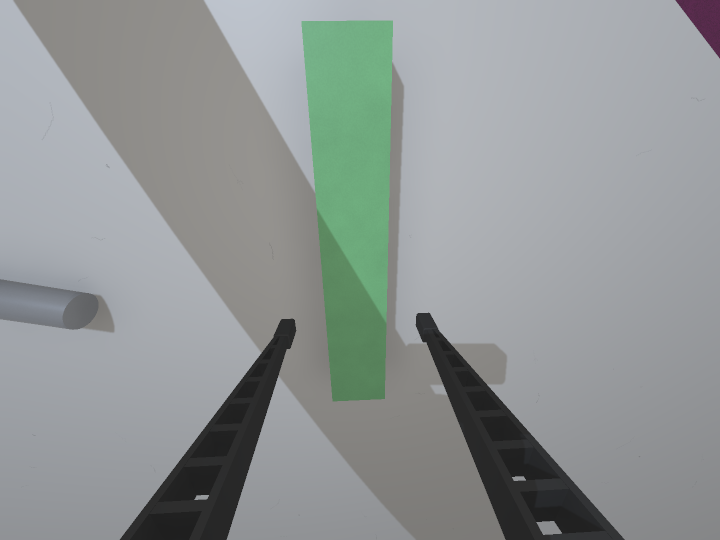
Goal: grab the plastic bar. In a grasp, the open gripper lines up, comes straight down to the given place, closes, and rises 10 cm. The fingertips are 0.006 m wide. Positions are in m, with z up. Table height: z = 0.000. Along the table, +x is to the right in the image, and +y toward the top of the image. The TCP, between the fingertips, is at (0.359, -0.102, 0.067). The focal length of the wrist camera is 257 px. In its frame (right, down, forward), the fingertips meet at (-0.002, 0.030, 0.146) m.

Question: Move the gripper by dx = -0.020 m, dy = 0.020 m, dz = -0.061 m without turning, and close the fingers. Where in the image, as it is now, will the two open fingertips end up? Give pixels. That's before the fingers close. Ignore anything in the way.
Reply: (282, 256) and (372, 253)

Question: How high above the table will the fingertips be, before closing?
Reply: 0.006 m

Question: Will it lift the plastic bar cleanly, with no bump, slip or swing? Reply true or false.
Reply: false
